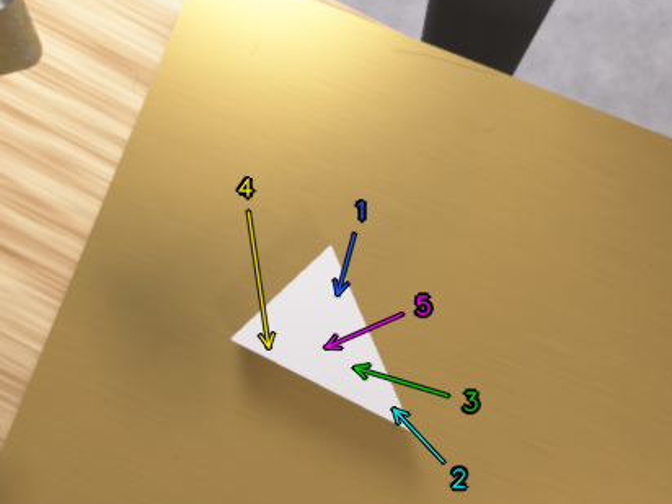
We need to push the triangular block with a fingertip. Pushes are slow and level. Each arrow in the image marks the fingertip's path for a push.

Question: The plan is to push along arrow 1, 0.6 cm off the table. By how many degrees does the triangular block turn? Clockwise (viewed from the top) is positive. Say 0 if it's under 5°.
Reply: -14
